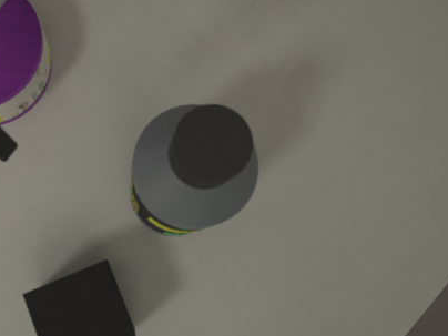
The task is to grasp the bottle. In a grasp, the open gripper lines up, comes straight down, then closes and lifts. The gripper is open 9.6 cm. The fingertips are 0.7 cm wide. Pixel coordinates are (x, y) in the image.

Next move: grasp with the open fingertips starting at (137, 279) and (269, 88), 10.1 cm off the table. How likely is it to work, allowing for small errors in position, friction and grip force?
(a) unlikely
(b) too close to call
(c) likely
b
